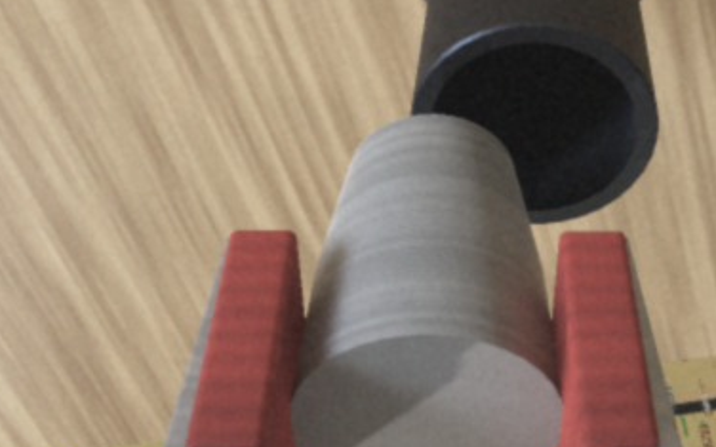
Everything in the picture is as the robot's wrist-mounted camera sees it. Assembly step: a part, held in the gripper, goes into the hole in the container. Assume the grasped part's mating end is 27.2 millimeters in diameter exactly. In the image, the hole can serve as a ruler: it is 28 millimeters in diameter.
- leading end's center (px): (431, 177)
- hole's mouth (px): (533, 130)
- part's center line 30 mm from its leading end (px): (428, 365)
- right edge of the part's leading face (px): (514, 179)
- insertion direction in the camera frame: [0.04, -0.52, 0.85]
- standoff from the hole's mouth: 8 mm
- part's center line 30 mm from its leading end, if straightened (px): (411, 350)
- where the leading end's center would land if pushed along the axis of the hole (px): (435, 143)
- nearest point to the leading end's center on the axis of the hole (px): (533, 164)
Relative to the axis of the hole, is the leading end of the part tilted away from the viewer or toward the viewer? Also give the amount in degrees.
toward, 5°
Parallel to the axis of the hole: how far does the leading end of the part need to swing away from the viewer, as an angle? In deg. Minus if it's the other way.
5
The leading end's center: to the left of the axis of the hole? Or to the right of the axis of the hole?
left
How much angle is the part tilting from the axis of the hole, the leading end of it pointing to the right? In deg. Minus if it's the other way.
-3
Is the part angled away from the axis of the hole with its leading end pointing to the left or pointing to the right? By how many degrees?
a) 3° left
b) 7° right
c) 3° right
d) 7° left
a
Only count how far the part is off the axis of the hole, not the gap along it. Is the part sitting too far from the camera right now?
Yes
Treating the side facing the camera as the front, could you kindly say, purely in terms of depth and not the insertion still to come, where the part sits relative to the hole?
Behind it
